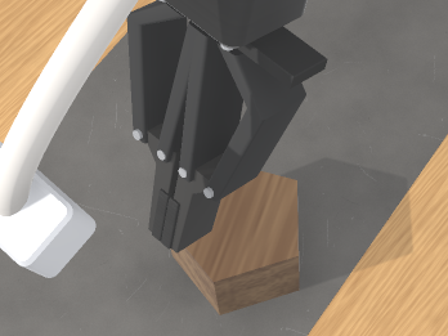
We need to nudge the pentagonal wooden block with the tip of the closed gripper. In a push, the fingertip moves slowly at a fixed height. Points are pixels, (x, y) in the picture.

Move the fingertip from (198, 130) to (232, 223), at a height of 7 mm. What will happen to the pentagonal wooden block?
It slides along with almost no turn.
